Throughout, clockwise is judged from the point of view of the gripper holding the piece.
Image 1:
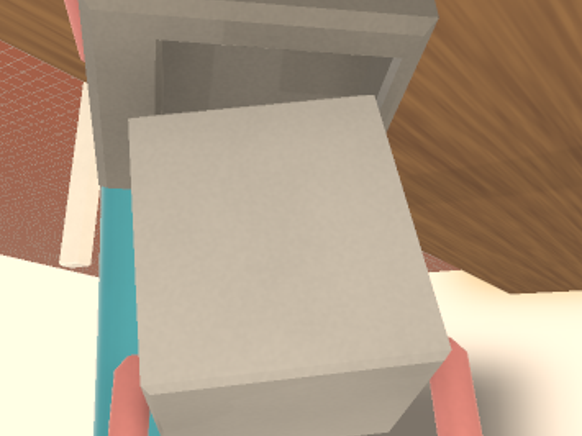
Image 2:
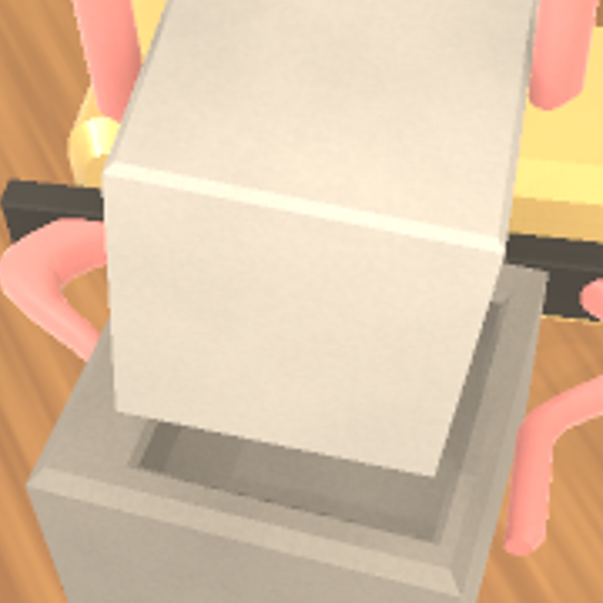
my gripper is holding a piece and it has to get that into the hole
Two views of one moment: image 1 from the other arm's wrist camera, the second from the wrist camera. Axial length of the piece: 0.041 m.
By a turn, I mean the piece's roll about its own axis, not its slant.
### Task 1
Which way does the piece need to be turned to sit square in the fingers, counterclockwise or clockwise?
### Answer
counterclockwise

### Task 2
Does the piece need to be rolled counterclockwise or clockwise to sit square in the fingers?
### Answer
counterclockwise
